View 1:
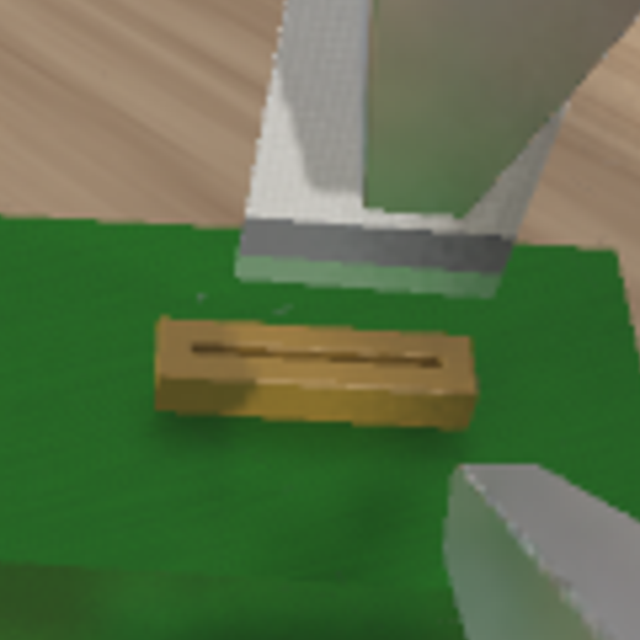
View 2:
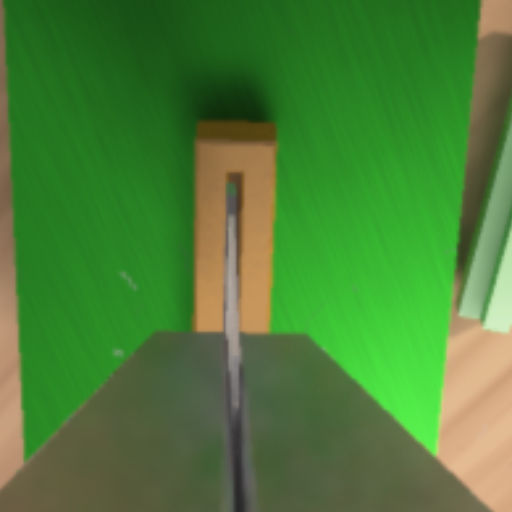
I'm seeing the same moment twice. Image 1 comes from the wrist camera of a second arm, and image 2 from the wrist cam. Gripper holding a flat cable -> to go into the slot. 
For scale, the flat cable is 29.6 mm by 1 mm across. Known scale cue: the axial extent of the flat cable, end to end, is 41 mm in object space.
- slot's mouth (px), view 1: (316, 353)
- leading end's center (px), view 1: (363, 285)
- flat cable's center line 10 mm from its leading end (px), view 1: (380, 224)
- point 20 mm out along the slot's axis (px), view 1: (340, 236)
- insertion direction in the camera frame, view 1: [-0.01, 0.64, 0.77]
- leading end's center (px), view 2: (227, 304)
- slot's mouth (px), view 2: (232, 287)
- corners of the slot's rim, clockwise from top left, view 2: (229, 172), (241, 173), (235, 393), (223, 393)
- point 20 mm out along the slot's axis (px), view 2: (229, 367)
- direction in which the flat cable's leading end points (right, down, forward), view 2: [0.02, -0.39, 0.92]
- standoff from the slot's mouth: 12.0 mm
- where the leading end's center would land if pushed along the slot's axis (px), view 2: (229, 259)
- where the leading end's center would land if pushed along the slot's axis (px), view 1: (347, 353)
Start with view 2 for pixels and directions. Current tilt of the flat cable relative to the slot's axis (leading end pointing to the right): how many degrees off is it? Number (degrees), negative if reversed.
-2
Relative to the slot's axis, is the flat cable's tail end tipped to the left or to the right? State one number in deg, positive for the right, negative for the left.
2
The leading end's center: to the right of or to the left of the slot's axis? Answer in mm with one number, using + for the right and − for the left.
-0.5
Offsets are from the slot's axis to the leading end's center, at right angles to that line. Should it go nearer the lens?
No
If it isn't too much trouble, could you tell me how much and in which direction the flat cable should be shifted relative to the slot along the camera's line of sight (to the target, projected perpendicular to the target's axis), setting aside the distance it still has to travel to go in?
3.7 mm away from the camera
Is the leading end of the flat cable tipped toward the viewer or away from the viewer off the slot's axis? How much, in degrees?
2° away
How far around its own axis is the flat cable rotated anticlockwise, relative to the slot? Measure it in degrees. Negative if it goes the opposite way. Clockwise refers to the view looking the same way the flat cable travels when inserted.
0
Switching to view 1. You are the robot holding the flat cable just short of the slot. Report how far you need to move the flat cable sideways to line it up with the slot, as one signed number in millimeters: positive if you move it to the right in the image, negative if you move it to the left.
-3.6 mm
